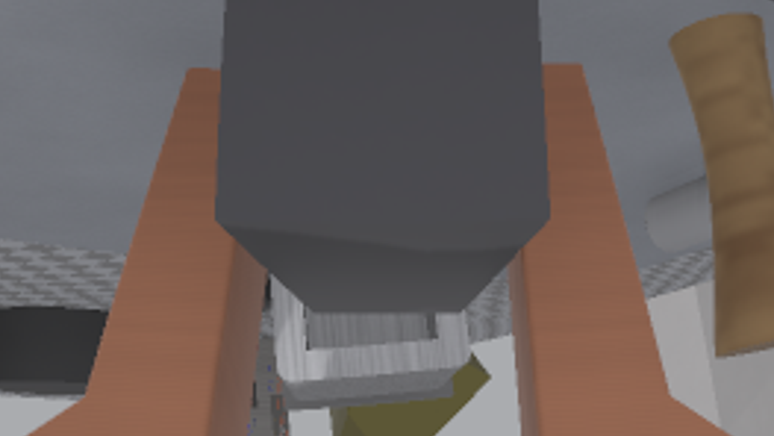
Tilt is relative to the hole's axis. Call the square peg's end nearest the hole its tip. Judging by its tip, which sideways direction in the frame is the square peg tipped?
Right
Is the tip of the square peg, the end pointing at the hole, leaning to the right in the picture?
Yes
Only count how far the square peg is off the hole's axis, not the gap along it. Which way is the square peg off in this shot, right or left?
It's off to the right.
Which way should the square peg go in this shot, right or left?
It should go left.
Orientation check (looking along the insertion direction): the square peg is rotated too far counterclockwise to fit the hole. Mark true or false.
False
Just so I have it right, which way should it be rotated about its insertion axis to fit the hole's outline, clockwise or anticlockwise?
Anticlockwise
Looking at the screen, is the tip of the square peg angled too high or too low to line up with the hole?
Too high
